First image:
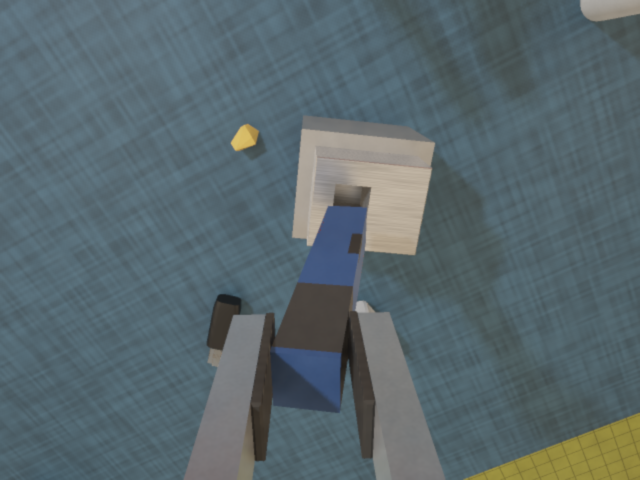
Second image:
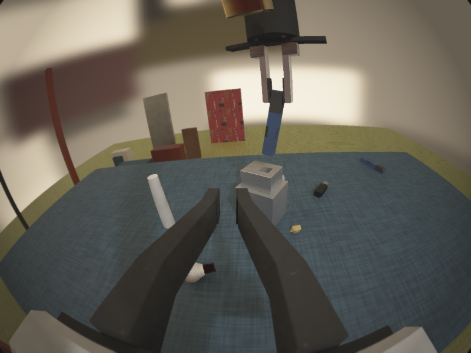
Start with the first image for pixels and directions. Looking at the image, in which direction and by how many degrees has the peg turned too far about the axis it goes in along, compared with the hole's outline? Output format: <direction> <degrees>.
counterclockwise 6
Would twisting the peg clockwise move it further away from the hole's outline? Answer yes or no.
No
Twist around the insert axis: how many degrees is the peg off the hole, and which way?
6°, counterclockwise
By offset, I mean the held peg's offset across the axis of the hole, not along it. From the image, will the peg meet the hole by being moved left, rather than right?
No
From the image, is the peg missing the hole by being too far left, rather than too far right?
Yes
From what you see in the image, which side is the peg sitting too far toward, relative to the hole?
The left
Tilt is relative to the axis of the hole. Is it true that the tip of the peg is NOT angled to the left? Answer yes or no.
yes
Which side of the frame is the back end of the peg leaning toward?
Left
